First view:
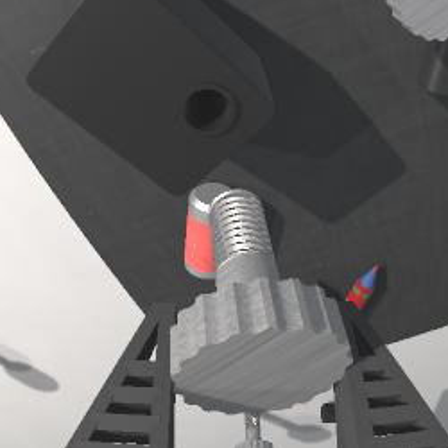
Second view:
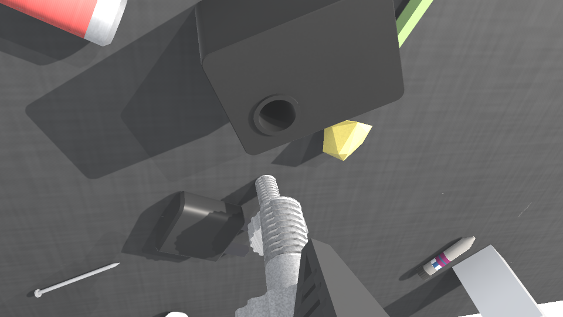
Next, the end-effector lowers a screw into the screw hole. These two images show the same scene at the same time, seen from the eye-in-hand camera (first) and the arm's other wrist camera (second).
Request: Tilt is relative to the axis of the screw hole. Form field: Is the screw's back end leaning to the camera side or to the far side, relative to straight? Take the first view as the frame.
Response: The back end leans 4° to the far side.
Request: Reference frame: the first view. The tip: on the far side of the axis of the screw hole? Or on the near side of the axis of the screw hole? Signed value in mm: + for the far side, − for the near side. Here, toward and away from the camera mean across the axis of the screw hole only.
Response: 4.9
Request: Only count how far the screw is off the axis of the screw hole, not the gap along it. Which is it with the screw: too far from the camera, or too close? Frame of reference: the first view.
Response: Too far from the camera, 4.9 mm.
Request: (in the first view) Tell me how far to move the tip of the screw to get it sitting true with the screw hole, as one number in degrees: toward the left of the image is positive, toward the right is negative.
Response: -4°
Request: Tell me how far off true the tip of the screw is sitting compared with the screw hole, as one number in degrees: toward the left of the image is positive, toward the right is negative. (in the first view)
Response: 4°
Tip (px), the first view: (235, 209)
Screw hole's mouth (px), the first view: (206, 110)
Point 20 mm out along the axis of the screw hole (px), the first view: (206, 145)
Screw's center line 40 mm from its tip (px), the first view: (263, 376)
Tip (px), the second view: (280, 209)
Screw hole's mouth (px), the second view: (277, 116)
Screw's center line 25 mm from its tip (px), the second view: (292, 291)
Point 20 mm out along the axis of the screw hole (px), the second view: (289, 152)
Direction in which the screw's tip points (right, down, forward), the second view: [-0.12, -0.67, 0.73]
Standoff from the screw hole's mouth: 39.8 mm
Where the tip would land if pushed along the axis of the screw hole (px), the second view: (257, 126)
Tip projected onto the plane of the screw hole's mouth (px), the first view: (228, 125)
